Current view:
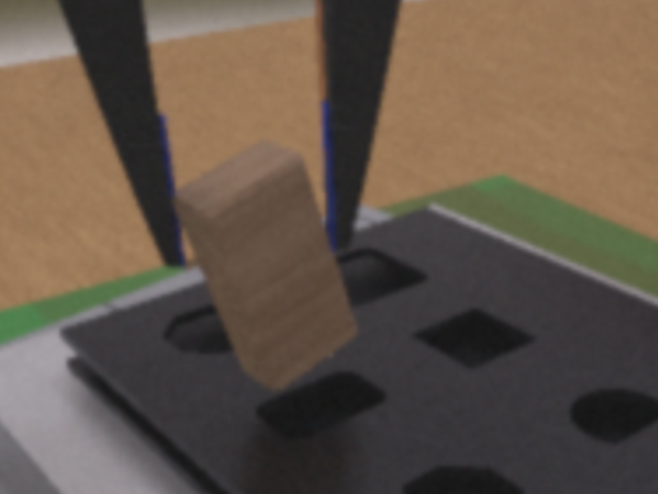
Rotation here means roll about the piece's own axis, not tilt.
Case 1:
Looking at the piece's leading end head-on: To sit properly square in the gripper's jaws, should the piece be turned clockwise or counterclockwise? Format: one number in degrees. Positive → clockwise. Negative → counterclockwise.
-28

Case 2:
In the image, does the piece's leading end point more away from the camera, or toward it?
Away
